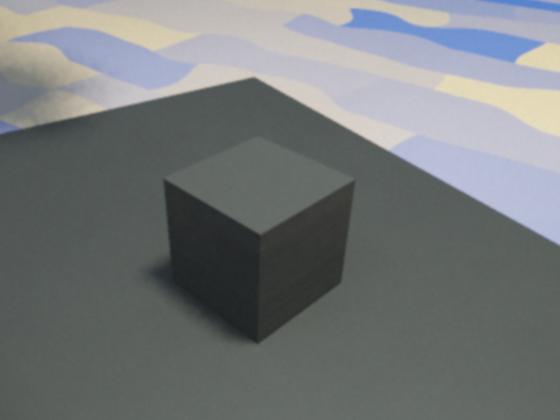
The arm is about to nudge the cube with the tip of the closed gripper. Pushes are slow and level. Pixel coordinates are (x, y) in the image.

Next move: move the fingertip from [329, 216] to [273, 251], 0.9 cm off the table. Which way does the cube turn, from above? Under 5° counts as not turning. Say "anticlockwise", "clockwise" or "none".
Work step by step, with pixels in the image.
In the image, it goes mostly left.
The center of mass is at [257, 233]. Projected to the push's height, it's at [257, 261].
The push's line passes through the center of mass.
Pushing left, through the center of mass, slides it with almost no turn.
Answer: none
